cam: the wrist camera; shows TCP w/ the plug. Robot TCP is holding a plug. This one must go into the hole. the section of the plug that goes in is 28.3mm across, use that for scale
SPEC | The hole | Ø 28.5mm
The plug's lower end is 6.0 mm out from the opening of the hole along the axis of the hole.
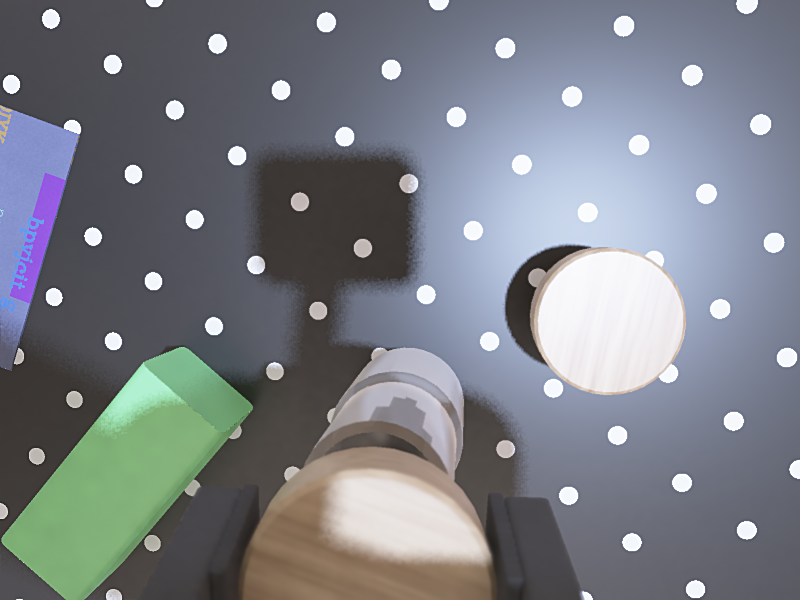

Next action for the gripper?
Swing the plug's back end 4.7 degrees to the left and 3.4 degrees away from the viewer, pivoting on its leading end. Move the plug 0.9 mm to the left. Then push it straight in.
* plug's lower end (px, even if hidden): (376, 507)
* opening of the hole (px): (374, 496)
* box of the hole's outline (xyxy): [310, 432, 440, 560]
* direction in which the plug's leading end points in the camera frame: [0.00, -0.07, 1.00]
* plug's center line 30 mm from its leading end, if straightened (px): (351, 579)
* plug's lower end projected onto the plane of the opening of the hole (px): (379, 496)
